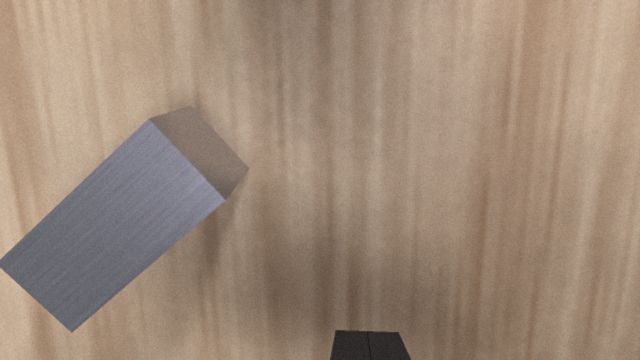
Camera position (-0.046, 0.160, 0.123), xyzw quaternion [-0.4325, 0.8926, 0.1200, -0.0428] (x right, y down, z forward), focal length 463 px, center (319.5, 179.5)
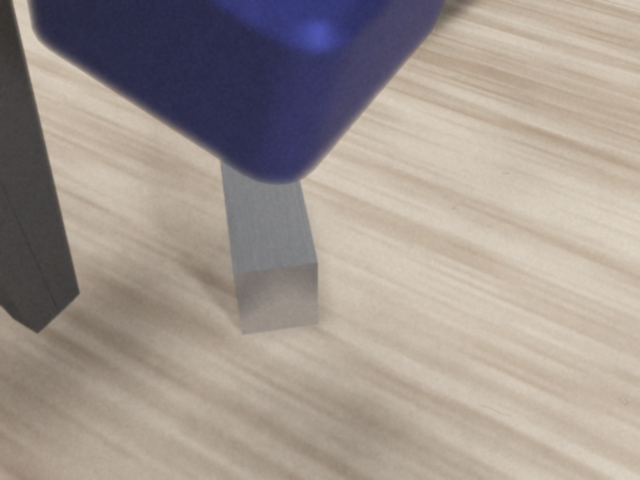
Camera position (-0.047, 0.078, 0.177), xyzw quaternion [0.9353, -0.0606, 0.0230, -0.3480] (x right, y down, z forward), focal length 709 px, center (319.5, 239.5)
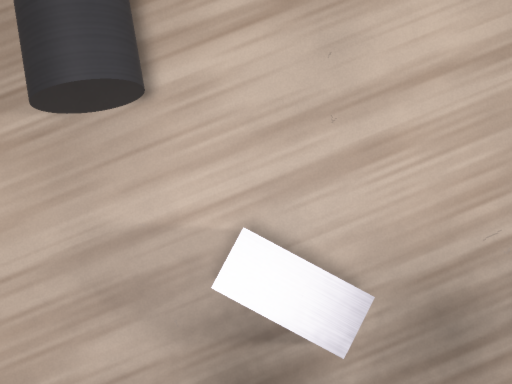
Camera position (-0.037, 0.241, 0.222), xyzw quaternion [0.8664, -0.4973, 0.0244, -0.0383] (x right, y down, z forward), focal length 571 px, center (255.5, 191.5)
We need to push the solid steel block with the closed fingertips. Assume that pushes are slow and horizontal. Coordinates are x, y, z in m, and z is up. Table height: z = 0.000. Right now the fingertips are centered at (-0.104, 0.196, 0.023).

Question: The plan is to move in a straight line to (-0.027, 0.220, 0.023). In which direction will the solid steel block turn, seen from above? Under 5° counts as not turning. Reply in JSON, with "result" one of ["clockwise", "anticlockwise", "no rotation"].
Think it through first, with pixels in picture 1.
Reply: The push goes from (365, 343) to (72, 163).
In picture 1, it goes mostly left.
The center of mass is at (135, 211). Projected to the push's height, it's at (121, 222).
The push's line passes above the center of mass.
Pushing left, above the center of mass, turns it counterclockwise.
Answer: {"result": "anticlockwise"}

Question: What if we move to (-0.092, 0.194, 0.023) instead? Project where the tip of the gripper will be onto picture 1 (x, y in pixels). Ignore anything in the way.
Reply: (339, 304)
